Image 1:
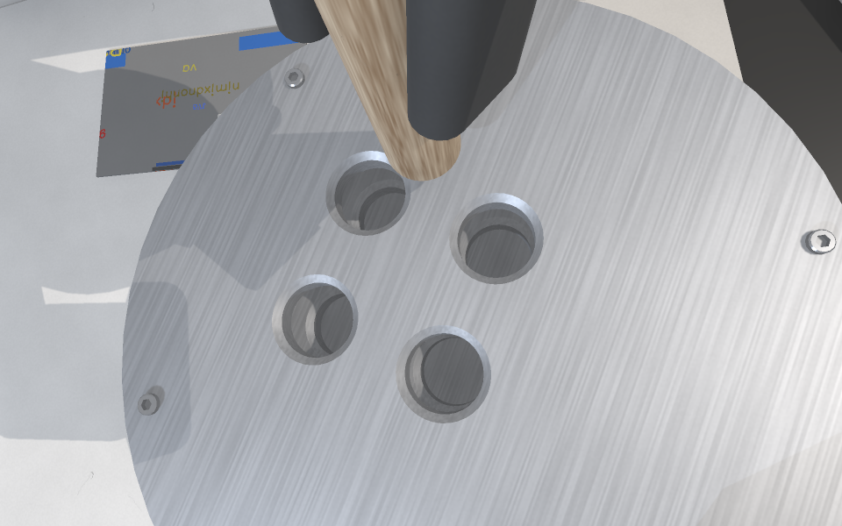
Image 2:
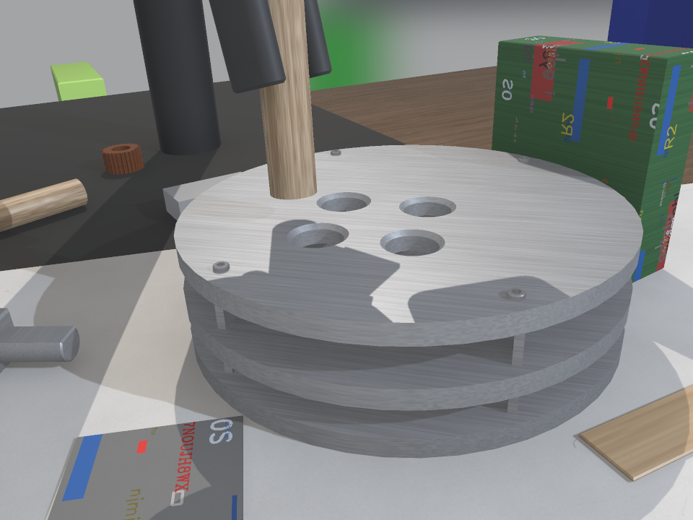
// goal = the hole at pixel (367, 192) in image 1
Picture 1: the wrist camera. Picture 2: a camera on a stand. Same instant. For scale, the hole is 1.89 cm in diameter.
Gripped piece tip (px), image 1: (422, 144)
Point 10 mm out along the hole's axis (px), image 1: (356, 179)
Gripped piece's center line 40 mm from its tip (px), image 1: (396, 44)
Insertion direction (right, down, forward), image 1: [0.17, 0.18, 0.97]
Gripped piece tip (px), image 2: (293, 192)
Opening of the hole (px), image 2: (317, 234)
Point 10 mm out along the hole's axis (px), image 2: (316, 209)
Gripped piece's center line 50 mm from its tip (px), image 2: (281, 53)
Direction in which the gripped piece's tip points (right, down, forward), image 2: [0.05, 0.92, 0.38]
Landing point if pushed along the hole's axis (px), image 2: (296, 220)
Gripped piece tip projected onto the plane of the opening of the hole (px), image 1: (430, 161)

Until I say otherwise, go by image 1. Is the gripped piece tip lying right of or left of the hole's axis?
Right

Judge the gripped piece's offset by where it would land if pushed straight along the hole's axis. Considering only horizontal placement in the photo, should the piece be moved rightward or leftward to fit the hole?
It should be moved leftward.

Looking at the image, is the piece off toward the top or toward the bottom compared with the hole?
It's off toward the top of the image.

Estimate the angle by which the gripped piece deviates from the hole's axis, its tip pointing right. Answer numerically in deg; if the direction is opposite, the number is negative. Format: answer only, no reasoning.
-3

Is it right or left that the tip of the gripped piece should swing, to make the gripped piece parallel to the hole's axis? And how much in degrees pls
Right, 3°

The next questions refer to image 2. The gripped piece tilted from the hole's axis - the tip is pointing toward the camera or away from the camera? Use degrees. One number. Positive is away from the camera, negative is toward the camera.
-3

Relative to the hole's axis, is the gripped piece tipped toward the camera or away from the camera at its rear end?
Away
